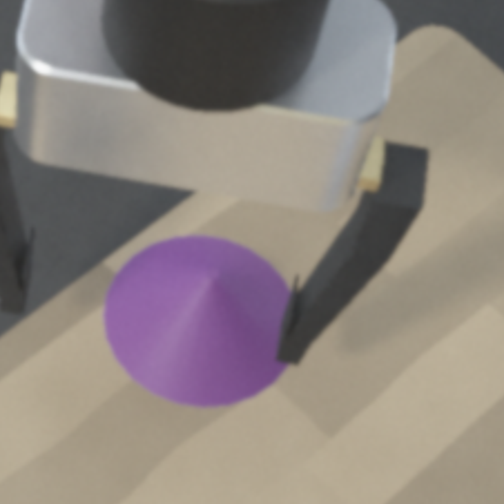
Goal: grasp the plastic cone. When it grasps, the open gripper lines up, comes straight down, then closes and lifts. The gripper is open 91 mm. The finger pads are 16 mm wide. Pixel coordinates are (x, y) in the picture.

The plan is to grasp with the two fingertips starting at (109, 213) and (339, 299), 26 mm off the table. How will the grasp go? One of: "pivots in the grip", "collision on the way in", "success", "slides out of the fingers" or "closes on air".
slides out of the fingers
